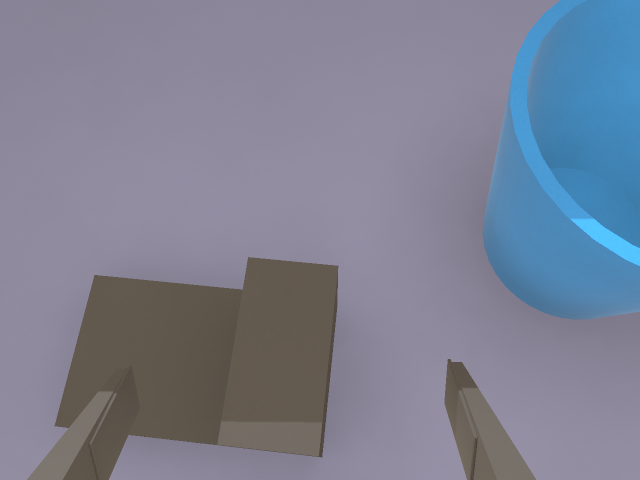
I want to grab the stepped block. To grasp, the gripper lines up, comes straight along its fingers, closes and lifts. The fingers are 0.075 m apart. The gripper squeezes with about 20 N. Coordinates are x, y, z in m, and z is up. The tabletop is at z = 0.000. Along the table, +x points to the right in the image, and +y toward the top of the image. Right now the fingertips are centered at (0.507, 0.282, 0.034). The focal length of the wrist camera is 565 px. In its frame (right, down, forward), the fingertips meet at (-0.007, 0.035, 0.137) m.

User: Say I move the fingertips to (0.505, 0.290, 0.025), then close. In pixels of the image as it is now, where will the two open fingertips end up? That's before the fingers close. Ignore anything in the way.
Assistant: (140, 360) and (427, 354)

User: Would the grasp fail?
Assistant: No.

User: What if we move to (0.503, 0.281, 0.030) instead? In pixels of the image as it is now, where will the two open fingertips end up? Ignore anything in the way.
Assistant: (123, 393) and (425, 388)

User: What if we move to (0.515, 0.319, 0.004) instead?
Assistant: (204, 278) and (443, 273)
